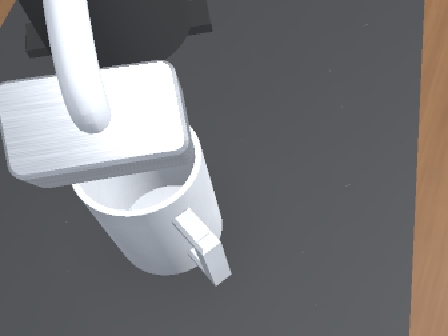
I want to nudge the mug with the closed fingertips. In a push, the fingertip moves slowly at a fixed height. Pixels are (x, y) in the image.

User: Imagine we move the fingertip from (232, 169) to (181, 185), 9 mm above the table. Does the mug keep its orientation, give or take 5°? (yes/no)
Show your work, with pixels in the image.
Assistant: In the image, it goes mostly left.
The center of mass is at (163, 208). Projected to the push's height, it's at (173, 227).
The push's line passes above the center of mass.
Pushing left, above the center of mass, turns it counterclockwise.
Answer: no
